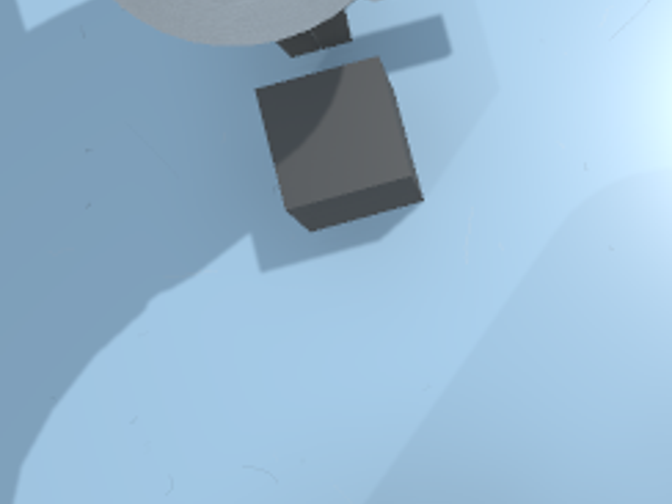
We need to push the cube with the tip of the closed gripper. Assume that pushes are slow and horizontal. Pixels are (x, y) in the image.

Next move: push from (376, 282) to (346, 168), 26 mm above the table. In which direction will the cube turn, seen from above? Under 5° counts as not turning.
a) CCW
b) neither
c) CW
b
